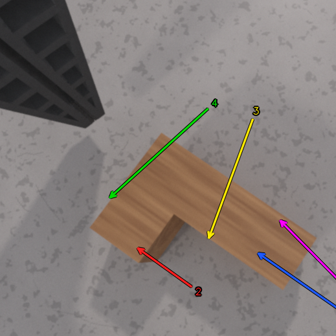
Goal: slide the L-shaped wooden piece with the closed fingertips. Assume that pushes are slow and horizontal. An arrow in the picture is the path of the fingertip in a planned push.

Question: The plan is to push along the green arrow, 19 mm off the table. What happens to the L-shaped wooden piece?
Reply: It slides, and turns counterclockwise by about 45° (seen from above).
